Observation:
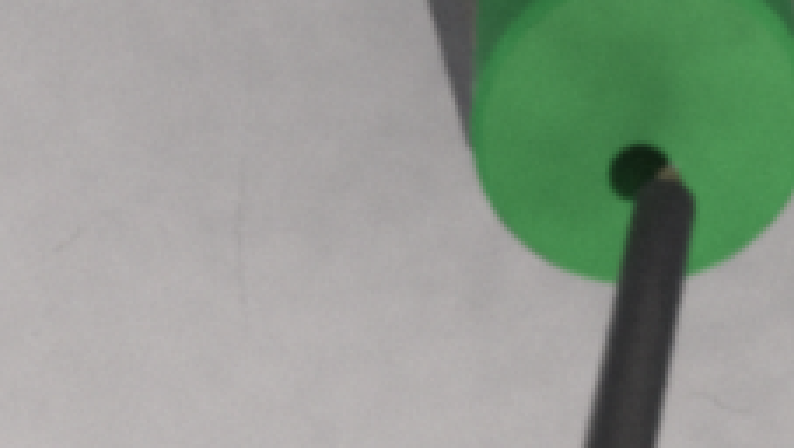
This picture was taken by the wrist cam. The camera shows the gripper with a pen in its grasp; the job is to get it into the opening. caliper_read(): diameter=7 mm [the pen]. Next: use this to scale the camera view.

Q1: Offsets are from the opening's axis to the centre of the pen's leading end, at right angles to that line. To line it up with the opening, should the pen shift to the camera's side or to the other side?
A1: the other side
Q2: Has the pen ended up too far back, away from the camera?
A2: No
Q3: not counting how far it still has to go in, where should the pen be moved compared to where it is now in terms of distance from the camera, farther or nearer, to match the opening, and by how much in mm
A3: farther, 4 mm
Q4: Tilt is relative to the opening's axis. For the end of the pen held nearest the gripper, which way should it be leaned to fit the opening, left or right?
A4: right
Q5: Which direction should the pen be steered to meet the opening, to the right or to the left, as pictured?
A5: It should be steered to the left.
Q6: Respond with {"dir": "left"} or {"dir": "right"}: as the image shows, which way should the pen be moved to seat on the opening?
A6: {"dir": "left"}
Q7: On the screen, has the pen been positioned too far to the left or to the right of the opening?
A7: It has been positioned too far to the right.
